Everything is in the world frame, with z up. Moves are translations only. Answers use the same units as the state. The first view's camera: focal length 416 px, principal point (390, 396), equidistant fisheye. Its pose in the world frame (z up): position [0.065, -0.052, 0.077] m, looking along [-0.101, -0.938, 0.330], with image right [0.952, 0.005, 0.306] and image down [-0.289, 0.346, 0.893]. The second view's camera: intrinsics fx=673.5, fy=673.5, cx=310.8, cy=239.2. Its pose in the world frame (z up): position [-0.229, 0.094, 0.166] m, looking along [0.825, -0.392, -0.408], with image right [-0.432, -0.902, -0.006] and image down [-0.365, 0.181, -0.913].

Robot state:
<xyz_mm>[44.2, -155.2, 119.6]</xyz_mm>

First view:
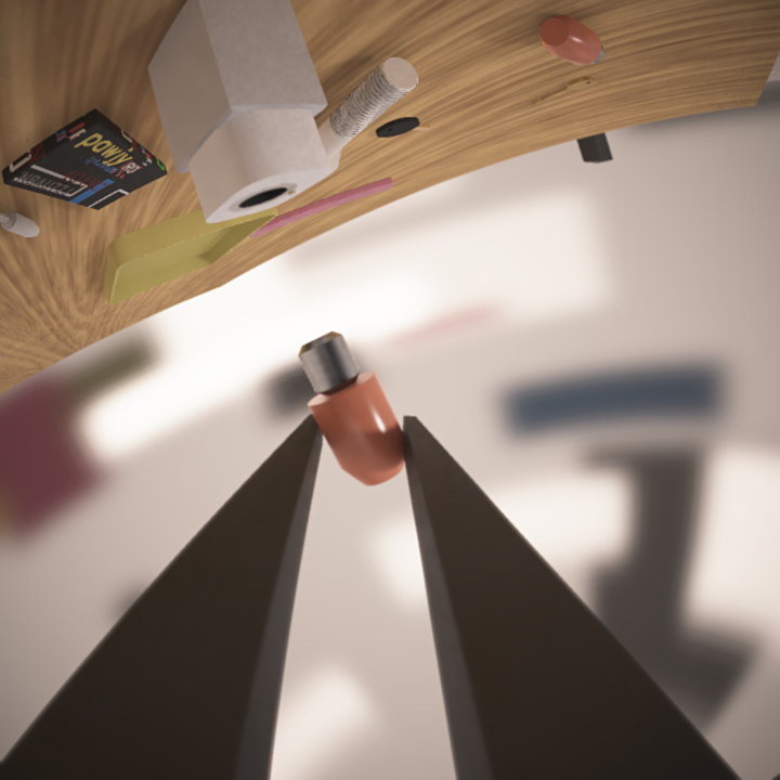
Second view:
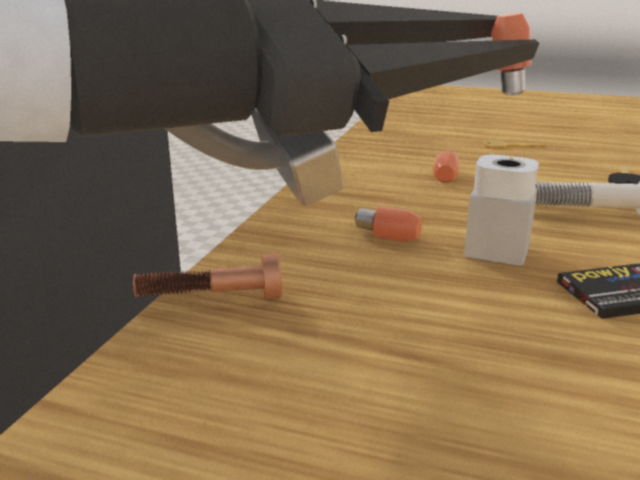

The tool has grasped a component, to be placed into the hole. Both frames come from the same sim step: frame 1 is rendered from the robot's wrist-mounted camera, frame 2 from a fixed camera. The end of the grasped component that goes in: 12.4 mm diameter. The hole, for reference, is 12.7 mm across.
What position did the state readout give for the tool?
[44.2, -155.2, 119.6]

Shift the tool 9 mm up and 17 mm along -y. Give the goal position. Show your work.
Now at [44.2, -155.2, 119.6]
Move by [0.0, -17.0, 9.0]
x: 44.2 + 0.0 = 44.2
y: -155.2 - 17.0 = -172.2
z: 119.6 + 9.0 = 128.6
Final answer: [44.2, -172.2, 128.6]
